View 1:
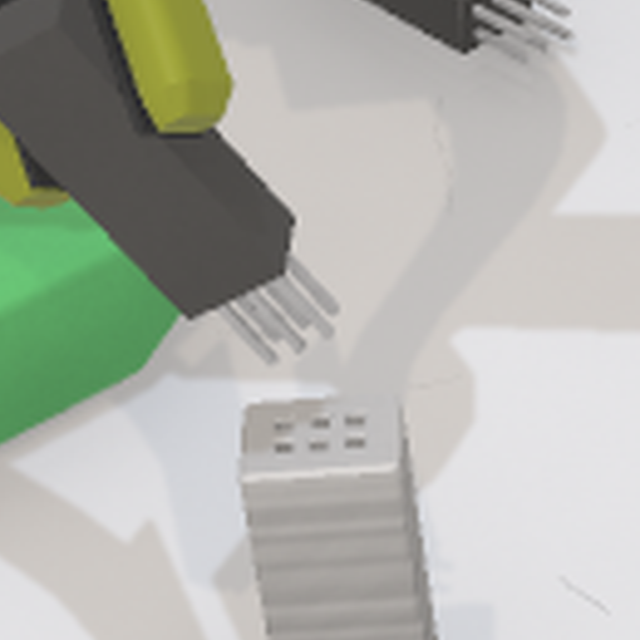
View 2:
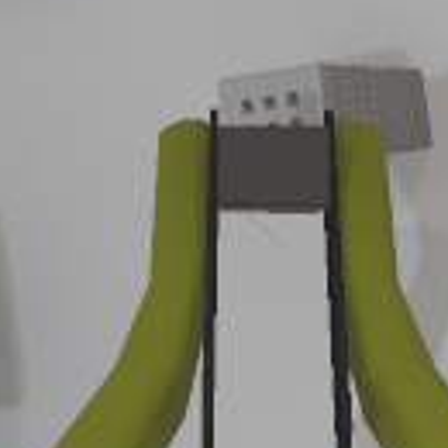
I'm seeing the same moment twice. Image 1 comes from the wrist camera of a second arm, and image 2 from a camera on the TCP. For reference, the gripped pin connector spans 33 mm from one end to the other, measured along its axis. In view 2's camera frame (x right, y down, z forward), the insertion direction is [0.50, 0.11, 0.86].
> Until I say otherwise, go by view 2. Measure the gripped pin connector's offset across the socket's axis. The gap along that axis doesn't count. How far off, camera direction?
1 mm too close to the camera.
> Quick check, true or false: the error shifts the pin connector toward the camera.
True
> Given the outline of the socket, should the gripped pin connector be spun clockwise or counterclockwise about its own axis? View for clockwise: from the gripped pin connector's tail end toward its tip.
Counterclockwise
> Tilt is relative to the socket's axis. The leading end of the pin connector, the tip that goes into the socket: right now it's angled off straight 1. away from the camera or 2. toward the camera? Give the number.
1
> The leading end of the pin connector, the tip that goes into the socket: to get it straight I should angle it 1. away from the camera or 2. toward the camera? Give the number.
2
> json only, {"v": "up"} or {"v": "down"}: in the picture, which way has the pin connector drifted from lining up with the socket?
{"v": "down"}
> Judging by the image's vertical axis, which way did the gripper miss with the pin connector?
Down
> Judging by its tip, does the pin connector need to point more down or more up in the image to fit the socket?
up
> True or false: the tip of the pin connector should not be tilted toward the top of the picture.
False
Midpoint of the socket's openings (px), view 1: (319, 432)
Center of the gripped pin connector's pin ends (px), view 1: (304, 336)
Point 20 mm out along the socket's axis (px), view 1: (281, 201)
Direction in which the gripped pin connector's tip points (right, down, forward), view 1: [0.62, 0.68, 0.39]
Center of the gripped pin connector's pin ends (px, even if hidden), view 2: (267, 181)
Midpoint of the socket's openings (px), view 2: (270, 115)
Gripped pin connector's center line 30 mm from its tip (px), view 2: (272, 167)
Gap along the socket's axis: 4 mm
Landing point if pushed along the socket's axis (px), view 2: (286, 179)
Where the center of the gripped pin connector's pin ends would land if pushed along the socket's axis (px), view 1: (311, 378)
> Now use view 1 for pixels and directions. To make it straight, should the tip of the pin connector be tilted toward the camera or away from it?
The tip should be tilted 3.4° away from the camera.
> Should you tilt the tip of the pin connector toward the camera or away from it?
away
